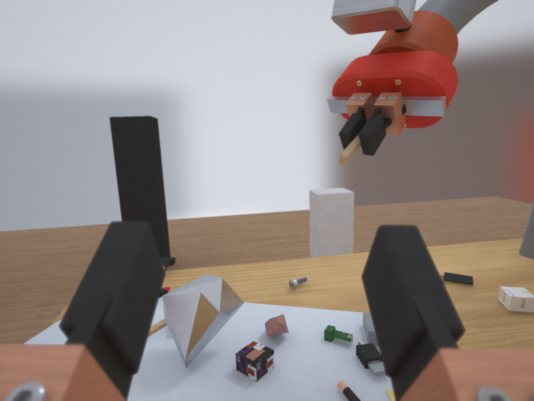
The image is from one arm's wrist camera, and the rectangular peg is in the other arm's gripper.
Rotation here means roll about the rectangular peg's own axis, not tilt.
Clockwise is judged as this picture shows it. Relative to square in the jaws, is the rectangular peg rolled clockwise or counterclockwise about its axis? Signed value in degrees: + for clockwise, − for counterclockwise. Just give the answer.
+23
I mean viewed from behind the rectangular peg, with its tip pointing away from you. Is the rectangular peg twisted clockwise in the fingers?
No
